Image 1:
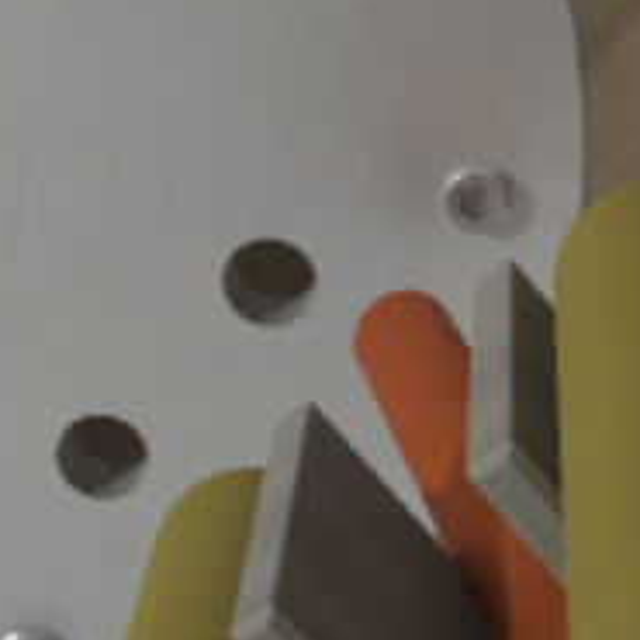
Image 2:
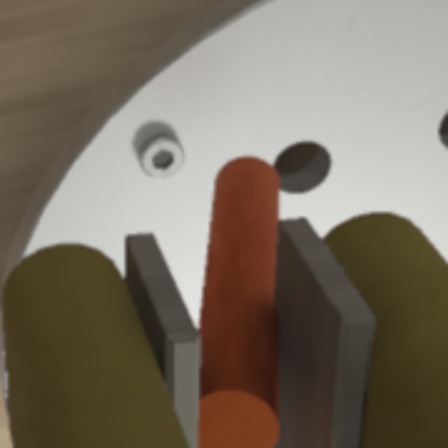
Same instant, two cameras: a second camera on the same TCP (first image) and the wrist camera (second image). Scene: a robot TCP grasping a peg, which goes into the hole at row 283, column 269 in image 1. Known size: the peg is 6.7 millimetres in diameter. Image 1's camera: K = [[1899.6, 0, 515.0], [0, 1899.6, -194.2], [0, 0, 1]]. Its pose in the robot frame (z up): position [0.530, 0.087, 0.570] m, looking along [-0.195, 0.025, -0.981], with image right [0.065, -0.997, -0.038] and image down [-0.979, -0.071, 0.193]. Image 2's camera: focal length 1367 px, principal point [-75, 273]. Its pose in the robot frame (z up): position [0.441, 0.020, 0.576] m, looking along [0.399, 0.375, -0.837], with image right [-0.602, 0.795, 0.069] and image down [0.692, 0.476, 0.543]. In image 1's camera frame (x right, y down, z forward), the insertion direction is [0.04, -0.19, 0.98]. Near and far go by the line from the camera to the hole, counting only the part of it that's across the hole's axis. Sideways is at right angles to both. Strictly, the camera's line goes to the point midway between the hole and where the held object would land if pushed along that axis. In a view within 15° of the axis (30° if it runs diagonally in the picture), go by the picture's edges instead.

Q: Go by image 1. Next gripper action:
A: Tilt the peg's tail end 15° to the left and 10° further from the camera, pivoting on its tip. Move the peg 9.9 mm to the left and 4.6 mm further from the camera. Then slide it straight in.
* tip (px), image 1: [403, 338]
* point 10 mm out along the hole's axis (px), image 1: [244, 348]
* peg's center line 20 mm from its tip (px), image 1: [477, 473]
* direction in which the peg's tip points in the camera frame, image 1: [-0.26, -0.10, 0.96]
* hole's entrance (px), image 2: [301, 168]
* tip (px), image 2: [247, 185]
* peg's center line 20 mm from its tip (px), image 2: [241, 272]
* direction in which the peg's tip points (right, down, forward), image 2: [0.23, -0.45, 0.86]
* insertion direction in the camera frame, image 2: [-0.07, -0.54, 0.84]
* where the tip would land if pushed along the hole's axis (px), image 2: [219, 134]
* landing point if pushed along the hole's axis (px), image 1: [418, 263]
